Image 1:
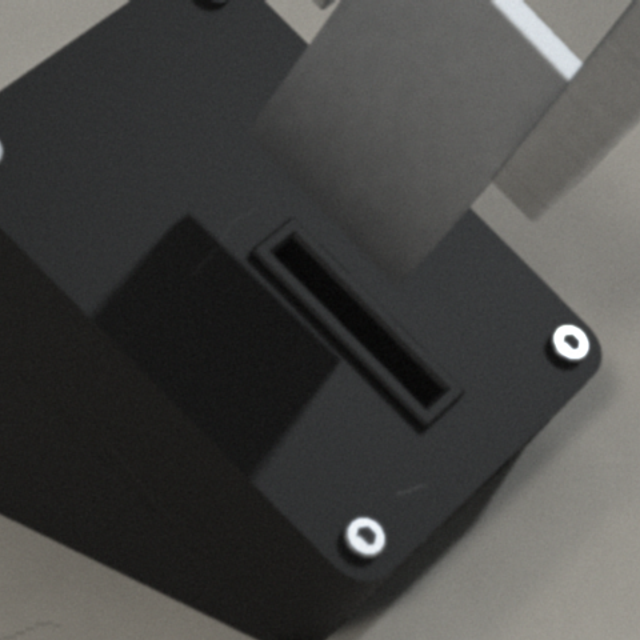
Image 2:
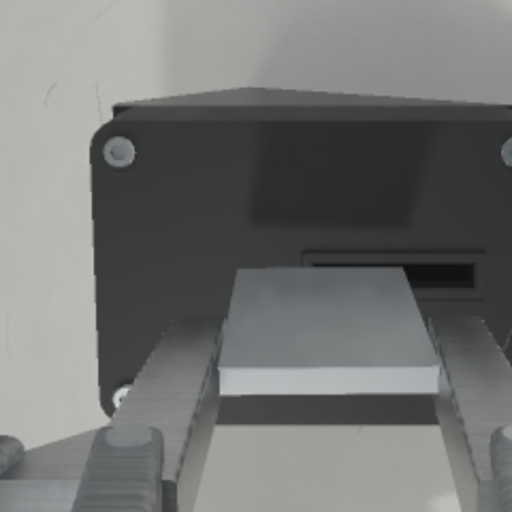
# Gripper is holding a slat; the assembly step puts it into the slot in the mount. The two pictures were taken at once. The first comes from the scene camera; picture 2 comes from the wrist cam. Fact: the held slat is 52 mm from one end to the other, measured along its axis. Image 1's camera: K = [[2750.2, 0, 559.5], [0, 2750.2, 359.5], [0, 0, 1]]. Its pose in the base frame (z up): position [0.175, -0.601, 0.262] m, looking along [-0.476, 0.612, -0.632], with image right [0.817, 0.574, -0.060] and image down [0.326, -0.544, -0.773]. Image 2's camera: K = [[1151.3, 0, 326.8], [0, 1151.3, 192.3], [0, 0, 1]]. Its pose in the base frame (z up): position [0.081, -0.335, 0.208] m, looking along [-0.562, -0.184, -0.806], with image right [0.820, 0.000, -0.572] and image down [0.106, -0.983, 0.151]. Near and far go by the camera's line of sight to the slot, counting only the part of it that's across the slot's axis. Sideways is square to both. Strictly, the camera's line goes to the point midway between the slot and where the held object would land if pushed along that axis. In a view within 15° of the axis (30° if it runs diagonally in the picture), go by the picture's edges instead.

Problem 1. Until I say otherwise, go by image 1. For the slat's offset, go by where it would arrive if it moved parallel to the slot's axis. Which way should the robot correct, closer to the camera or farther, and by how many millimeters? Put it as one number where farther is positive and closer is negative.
-5 mm
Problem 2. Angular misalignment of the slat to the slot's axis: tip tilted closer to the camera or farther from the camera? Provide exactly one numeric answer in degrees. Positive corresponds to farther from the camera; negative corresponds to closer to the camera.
-0.1
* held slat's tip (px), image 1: [329, 203]
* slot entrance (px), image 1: [360, 320]
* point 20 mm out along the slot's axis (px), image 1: [416, 248]
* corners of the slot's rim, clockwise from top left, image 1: [274, 251], [294, 235], [445, 387], [426, 405]
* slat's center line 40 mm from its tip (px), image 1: [454, 45]
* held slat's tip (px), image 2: [320, 277]
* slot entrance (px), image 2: [393, 276]
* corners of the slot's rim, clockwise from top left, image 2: [313, 265], [474, 265], [473, 288], [313, 288]
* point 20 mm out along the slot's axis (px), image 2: [400, 308]
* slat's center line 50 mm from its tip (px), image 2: [328, 375]
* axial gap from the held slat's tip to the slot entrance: 10 mm
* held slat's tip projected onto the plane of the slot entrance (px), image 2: [320, 263]
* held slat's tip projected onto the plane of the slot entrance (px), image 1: [302, 240]
